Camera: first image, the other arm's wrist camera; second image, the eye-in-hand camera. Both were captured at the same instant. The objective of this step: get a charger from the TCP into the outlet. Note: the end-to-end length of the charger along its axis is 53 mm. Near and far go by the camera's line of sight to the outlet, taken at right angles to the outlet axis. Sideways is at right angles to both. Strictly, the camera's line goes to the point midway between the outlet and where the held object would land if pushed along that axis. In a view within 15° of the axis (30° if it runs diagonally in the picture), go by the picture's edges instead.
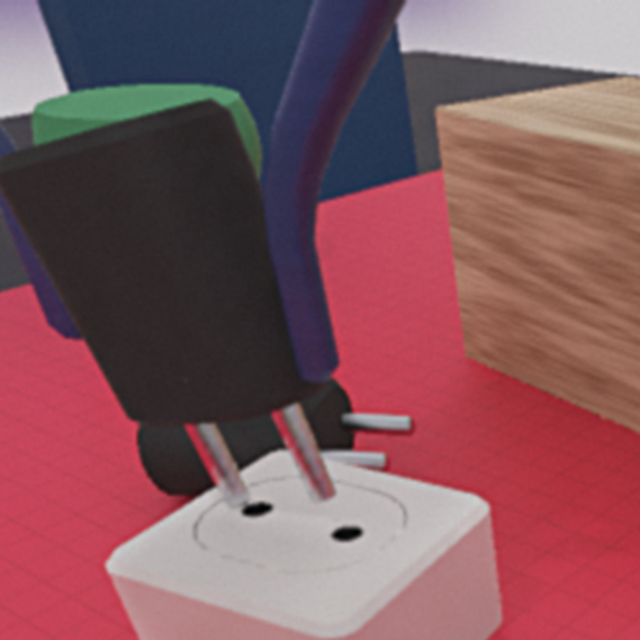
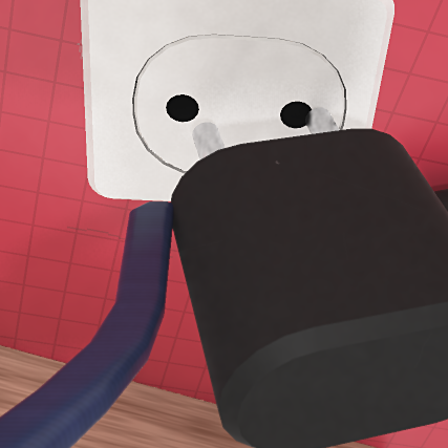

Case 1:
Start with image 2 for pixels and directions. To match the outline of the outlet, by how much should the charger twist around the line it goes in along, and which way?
Clockwise, 4°.
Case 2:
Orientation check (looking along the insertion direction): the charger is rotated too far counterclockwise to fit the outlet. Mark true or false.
True
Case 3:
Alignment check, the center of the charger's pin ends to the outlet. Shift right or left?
Left
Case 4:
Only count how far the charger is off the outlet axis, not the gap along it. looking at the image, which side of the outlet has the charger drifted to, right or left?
right
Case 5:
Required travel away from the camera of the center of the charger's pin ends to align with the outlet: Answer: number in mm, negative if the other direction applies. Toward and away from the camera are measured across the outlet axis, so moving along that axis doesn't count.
-0.8
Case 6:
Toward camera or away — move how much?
0.8 mm toward the camera.
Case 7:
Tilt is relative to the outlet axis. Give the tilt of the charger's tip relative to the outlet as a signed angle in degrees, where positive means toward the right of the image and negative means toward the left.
-13°
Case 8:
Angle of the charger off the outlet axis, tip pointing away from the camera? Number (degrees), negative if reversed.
-1
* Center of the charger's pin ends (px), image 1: (281, 501)
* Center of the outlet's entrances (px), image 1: (301, 521)
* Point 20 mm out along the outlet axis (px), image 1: (269, 405)
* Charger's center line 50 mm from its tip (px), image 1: (117, 156)
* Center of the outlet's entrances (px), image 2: (239, 111)
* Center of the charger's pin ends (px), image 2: (261, 124)
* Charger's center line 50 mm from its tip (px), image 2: (371, 366)
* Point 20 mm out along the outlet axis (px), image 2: (240, 187)
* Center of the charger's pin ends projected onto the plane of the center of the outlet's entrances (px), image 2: (261, 114)
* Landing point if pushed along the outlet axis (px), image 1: (286, 515)
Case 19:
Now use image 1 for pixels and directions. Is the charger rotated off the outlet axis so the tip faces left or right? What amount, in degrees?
Right, 9°
